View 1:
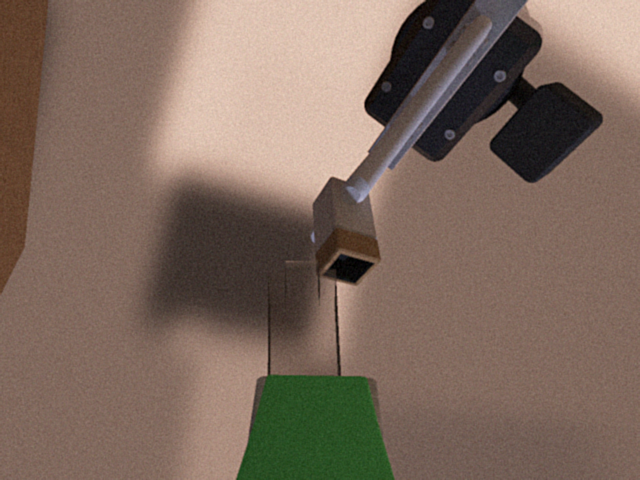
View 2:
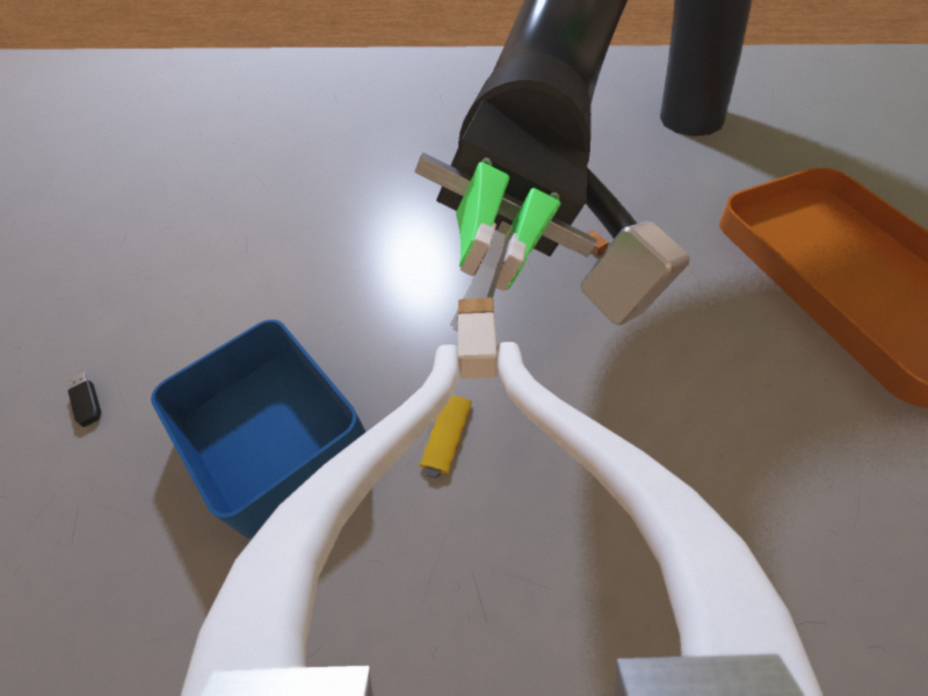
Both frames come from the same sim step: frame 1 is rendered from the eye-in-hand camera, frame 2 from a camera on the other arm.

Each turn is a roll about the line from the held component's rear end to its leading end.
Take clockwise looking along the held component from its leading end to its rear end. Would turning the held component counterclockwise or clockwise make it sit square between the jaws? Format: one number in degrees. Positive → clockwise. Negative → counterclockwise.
0.0
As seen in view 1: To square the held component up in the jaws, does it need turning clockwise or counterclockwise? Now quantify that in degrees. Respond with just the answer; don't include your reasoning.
0.0°
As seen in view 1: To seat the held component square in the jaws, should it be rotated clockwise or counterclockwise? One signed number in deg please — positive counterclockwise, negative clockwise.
0.0
